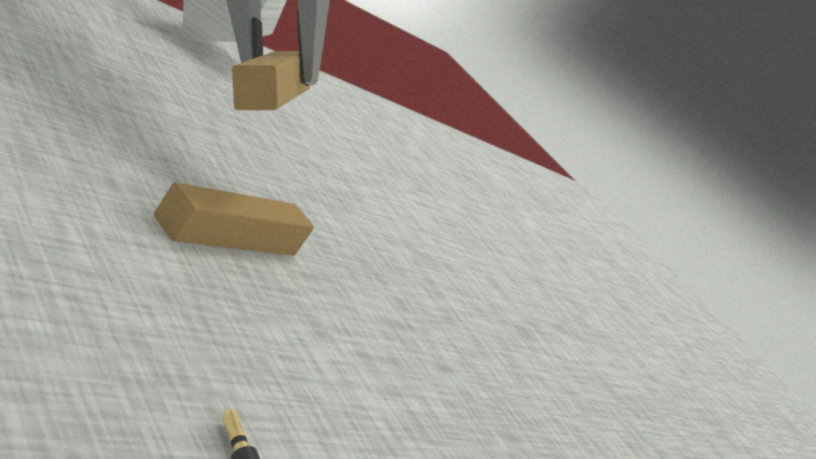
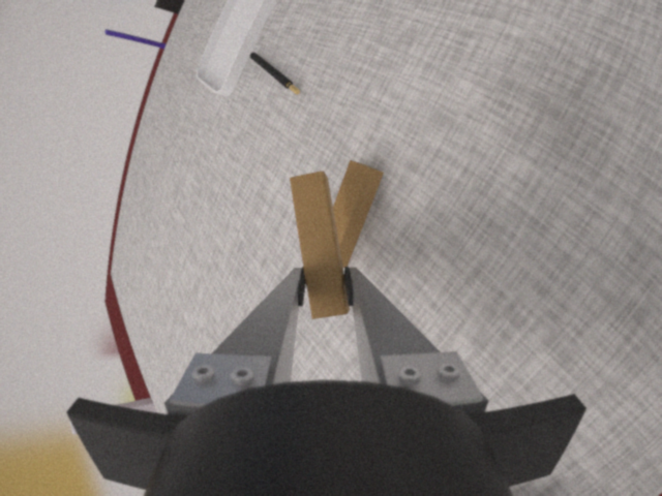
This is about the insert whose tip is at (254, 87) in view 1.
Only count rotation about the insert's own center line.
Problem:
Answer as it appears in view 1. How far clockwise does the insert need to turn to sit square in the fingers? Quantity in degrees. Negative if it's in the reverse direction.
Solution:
-8.3

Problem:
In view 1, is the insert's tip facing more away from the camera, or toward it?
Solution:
toward

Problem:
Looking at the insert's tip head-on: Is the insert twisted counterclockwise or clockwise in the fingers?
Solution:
clockwise
